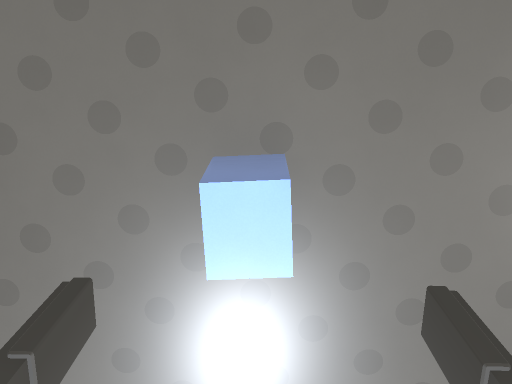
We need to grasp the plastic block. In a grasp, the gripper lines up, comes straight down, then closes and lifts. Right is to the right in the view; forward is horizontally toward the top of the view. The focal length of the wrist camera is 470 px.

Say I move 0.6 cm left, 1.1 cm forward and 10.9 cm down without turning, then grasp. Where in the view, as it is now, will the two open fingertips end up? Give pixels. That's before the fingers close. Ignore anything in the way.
(154, 179) and (343, 183)

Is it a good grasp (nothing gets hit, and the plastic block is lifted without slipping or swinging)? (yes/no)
yes

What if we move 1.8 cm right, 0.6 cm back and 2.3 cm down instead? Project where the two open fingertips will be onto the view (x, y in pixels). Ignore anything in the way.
(170, 284) and (451, 291)

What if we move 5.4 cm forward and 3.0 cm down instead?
(111, 109) and (408, 115)

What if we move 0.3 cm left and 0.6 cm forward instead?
(83, 285) and (414, 293)

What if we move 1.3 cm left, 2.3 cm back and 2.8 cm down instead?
(93, 320) and (357, 327)

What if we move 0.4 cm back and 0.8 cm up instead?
(86, 330) and (430, 339)

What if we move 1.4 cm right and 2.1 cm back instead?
(147, 364) and (463, 372)
